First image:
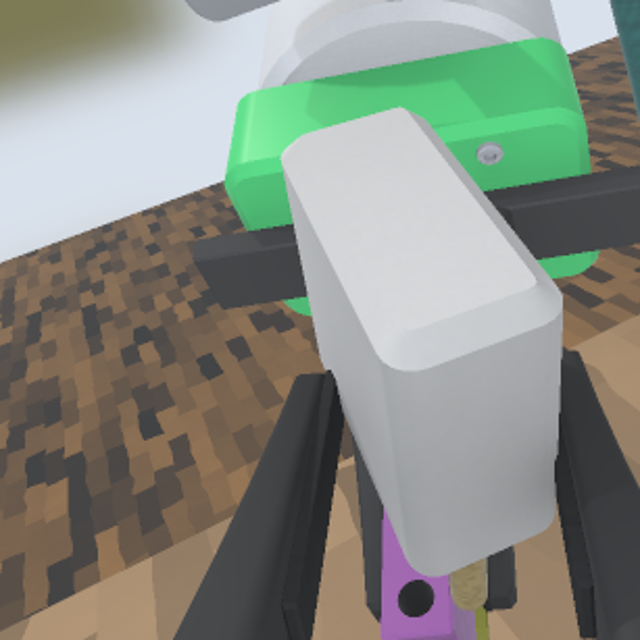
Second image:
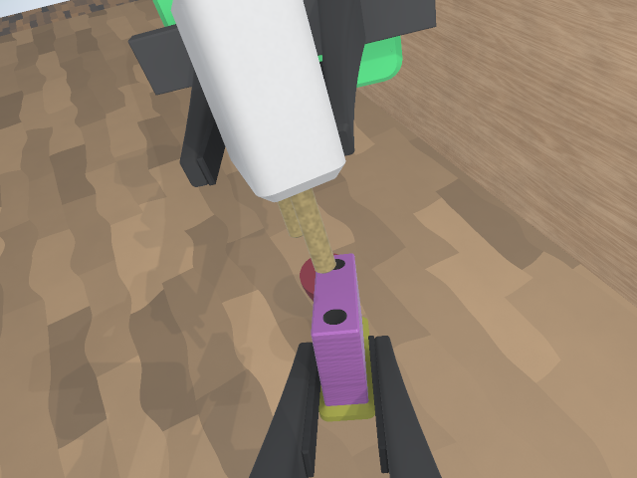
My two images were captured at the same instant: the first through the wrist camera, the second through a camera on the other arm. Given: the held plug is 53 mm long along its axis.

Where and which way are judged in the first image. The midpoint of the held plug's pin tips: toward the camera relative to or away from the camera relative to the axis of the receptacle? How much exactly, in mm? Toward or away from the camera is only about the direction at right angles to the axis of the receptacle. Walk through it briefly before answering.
The first image: tip at [436, 525], receptacle at [415, 528]
The second image: tip at [311, 249], receptacle at [335, 288]
Let g be the gap along the axis, d the offset away from the first image's camera, and s the offset to the right in the first image
s ≈ 2.7 mm
In the first image it looks -0.8 mm out along the axis: 0.54 g + 0.84 d - 0.02 s = -0.8
In the second image it looks 8.9 mm out along the axis: 0.82 g - 0.56 d - 0.12 s = 8.9
Solving: g = 7.4 mm, d = -5.6 mm
Answer: 5.6 mm toward
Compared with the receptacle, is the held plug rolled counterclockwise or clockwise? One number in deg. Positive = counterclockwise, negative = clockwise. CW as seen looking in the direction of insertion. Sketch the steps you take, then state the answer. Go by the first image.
Across its tip, its midline runs from [421, 532] to [452, 519]
Matched to the receptacle, that would run from [420, 526] to [453, 524]
So it's rolled about 22° counterclockwise
Answer: 22
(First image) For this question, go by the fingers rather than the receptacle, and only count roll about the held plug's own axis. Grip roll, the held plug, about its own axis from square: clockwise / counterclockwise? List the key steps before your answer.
Across its tip, its midline runs from [421, 532] to [452, 519]
Square in the fingers, that would run from [420, 526] to [453, 524]
So it's rolled about 22° counterclockwise
Answer: counterclockwise
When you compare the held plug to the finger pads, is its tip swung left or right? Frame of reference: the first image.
left
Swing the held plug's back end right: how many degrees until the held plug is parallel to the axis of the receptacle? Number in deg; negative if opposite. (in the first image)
-8
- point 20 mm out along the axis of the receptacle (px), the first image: [381, 439]
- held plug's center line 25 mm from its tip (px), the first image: [423, 397]
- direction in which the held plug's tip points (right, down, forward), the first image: [0.07, 0.81, 0.59]
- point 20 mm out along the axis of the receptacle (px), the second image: [322, 203]
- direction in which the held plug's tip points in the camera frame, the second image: [0.28, 0.84, 0.46]
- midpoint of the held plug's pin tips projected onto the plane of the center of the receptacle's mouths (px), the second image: [316, 278]
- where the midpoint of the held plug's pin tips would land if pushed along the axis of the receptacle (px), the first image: [447, 556]
